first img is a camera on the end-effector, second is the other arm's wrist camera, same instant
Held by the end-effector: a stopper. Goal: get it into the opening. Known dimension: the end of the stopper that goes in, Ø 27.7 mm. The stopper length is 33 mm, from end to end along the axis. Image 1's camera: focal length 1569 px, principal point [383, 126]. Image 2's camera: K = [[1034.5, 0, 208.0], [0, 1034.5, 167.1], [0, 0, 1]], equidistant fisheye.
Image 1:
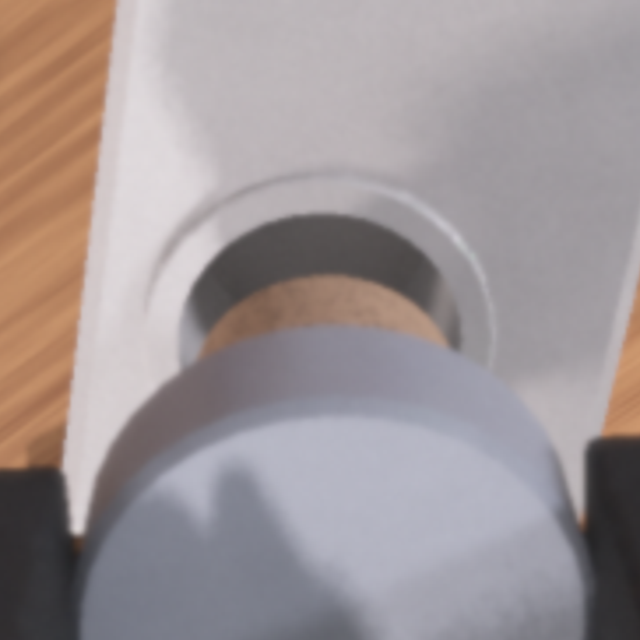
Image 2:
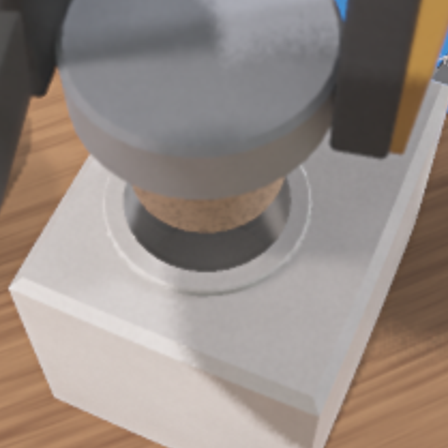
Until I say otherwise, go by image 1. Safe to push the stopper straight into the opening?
Yes. It's lined up and straight, so slide it straight in.
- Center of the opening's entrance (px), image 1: [319, 344]
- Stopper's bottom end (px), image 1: [324, 396]
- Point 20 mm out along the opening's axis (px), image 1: [324, 450]
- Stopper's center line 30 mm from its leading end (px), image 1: [333, 605]
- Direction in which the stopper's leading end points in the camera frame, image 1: [-0.06, -0.36, 0.93]
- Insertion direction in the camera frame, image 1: [-0.06, -0.33, 0.94]
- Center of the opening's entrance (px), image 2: [206, 197]
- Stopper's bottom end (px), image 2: [206, 163]
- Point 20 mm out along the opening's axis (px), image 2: [204, 127]
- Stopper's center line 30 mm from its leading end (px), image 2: [200, 45]
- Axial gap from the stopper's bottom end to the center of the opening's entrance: 10.5 mm
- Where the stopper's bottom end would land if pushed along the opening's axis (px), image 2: [208, 198]
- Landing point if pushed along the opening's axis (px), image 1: [322, 344]
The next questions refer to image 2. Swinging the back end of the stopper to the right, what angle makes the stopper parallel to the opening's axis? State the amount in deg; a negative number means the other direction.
0
